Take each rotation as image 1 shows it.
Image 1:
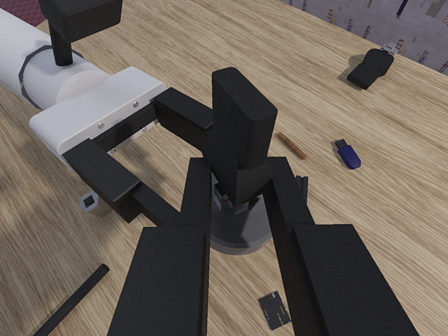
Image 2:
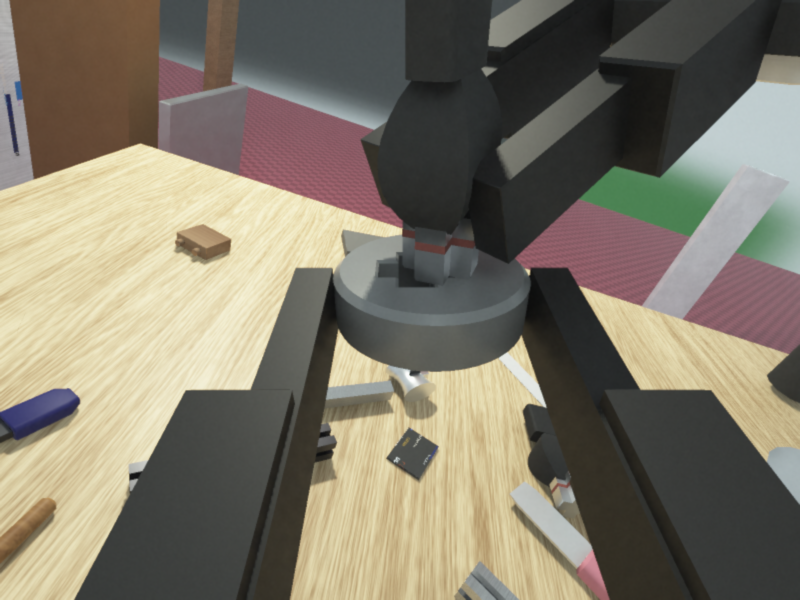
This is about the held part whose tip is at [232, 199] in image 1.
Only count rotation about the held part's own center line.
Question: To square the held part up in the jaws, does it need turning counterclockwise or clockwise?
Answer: Clockwise

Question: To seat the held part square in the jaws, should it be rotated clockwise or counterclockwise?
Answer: Clockwise
